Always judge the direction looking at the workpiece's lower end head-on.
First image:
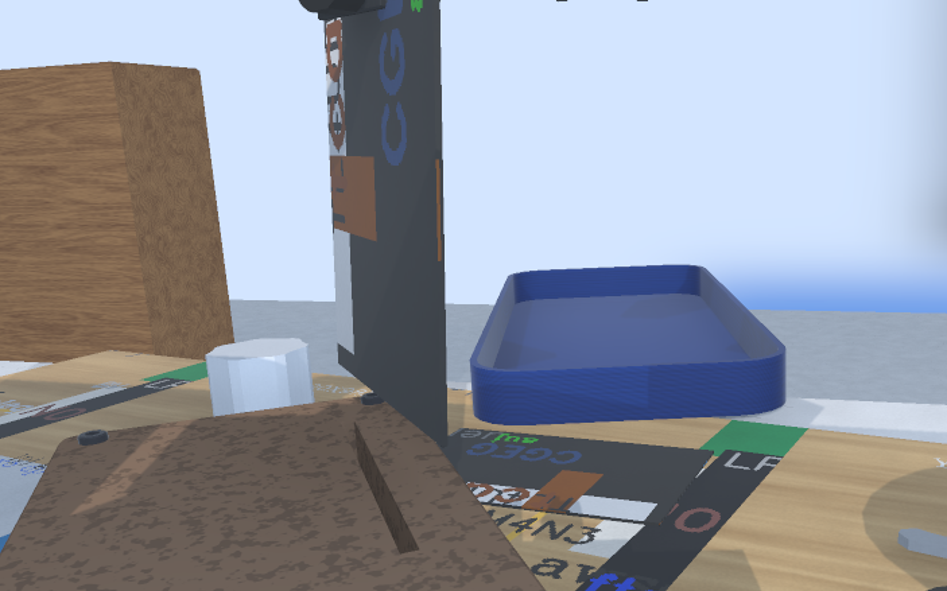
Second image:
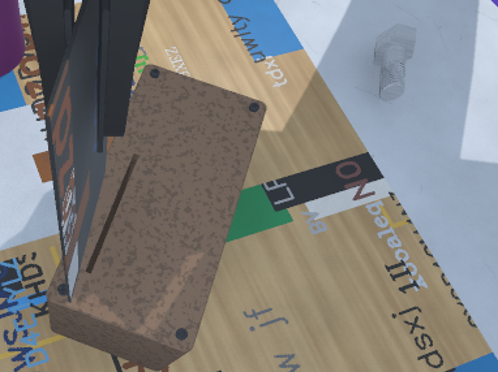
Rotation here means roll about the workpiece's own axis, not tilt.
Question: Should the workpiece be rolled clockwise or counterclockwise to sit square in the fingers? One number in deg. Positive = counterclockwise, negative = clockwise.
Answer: -13
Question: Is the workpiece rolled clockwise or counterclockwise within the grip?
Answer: counterclockwise
